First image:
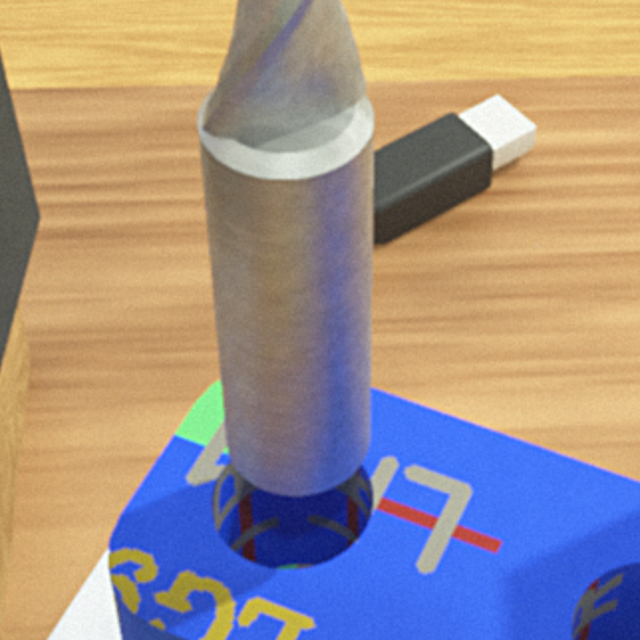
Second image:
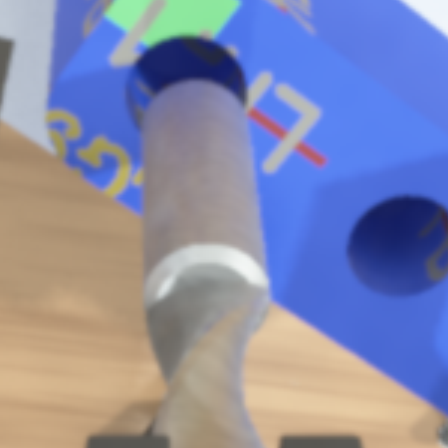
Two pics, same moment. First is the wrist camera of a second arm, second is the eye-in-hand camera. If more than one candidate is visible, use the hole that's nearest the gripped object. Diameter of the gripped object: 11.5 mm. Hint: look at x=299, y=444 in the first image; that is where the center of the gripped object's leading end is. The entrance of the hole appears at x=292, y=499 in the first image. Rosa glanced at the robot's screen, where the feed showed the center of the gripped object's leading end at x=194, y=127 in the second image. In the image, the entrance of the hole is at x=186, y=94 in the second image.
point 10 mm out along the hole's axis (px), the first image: x=289, y=426
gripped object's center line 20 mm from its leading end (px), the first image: x=292, y=277
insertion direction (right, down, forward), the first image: [-0.05, 0.72, 0.69]
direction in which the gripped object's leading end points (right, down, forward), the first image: [-0.05, 0.72, 0.70]
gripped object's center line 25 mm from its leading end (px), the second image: x=202, y=243
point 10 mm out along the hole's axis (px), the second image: x=189, y=134
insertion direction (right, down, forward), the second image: [-0.05, -0.64, 0.77]
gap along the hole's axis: 7.8 mm
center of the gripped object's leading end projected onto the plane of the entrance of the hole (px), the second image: x=192, y=96
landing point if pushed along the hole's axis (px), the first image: x=301, y=500

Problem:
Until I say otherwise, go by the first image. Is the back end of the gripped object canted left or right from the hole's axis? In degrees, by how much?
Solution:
0°
